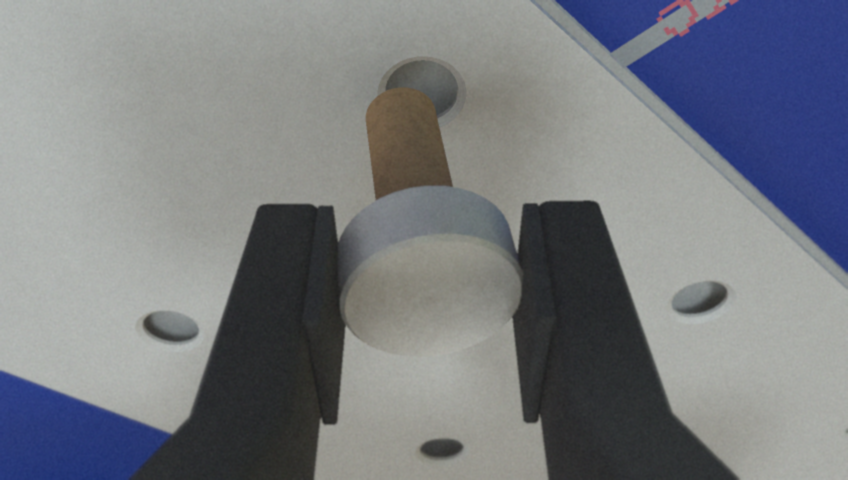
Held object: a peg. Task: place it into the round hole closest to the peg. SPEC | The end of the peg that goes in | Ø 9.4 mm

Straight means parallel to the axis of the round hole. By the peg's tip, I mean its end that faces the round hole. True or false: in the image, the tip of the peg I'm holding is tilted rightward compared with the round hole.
False
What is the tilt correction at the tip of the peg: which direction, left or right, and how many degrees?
Right, 5°
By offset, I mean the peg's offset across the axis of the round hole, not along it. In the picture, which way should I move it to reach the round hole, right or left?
right
